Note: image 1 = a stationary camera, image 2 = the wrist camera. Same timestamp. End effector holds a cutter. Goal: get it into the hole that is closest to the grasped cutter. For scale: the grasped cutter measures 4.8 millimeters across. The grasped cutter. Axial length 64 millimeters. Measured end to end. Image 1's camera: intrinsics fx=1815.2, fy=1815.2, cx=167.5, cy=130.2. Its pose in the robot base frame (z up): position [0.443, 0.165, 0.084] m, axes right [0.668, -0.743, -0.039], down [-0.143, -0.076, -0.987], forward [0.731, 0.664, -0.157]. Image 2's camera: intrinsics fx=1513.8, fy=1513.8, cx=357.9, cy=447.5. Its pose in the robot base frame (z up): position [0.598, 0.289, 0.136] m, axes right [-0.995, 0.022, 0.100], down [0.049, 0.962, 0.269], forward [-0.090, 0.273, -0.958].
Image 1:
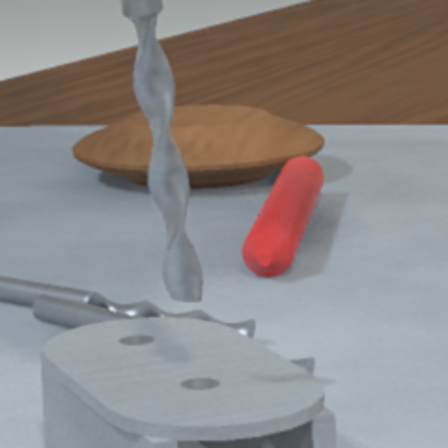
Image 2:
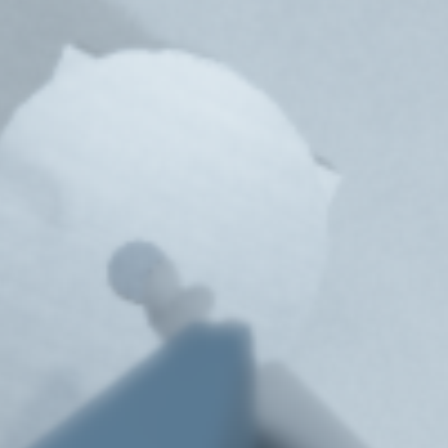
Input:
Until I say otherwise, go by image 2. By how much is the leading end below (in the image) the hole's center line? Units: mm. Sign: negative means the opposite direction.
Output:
-0.4
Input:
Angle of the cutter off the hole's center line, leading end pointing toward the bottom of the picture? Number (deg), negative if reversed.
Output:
0
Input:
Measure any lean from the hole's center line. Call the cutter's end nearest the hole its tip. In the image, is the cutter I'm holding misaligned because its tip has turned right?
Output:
No
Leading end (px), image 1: x=186, y=298
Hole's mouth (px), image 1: x=200, y=383
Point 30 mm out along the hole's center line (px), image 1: x=191, y=142
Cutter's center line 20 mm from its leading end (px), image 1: x=162, y=140
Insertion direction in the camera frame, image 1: [0.04, 0.99, 0.16]
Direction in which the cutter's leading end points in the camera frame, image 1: [0.14, 0.95, 0.26]
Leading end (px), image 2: x=167, y=291
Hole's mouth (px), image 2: x=139, y=272
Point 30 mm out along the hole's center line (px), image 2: x=120, y=353
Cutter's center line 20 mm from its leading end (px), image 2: x=213, y=348
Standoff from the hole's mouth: 11.3 mm
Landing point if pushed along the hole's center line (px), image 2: x=170, y=266
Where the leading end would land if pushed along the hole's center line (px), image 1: x=189, y=389
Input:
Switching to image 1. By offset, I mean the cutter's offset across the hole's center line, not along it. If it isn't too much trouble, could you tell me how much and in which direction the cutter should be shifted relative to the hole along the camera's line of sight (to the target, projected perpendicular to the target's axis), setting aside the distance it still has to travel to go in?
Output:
2.0 mm away from the camera
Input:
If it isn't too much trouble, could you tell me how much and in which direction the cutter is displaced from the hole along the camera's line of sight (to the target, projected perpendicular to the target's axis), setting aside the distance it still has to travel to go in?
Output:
2.0 mm toward the camera
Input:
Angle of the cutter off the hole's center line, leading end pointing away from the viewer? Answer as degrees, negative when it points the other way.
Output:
+6
